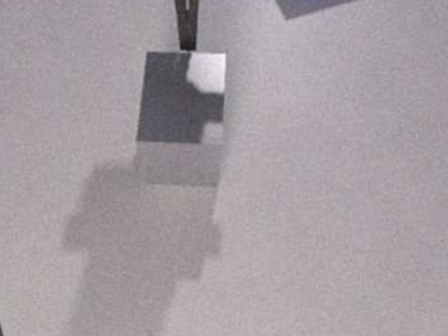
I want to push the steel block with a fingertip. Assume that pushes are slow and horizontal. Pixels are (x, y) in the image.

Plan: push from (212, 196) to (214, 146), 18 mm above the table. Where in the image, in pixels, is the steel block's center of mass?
(183, 121)

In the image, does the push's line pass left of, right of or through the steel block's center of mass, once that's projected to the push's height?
Right of it

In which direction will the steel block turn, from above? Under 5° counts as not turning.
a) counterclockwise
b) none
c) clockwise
a
